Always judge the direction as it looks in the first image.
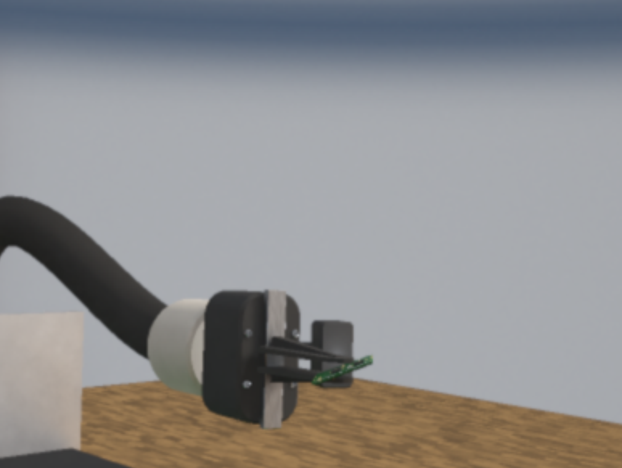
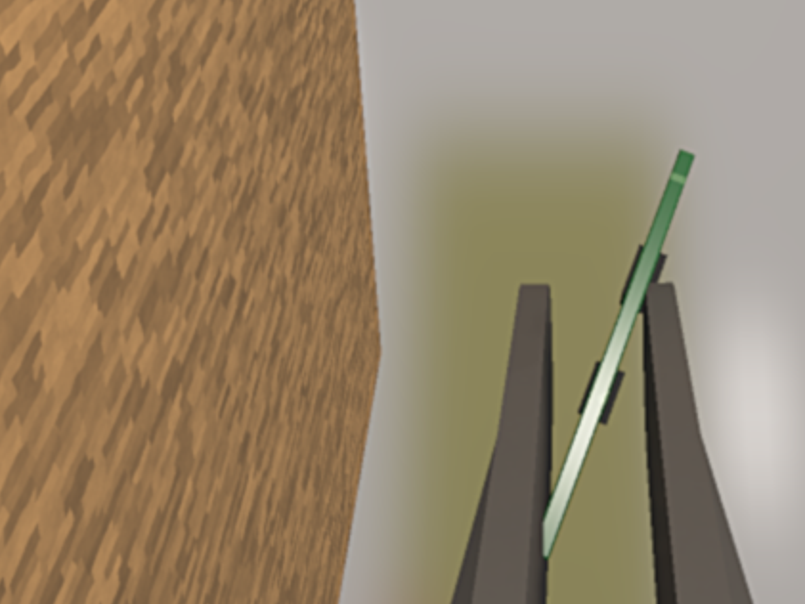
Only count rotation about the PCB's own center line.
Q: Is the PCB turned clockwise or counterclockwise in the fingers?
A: Counterclockwise
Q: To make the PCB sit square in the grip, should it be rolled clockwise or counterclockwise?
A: Clockwise
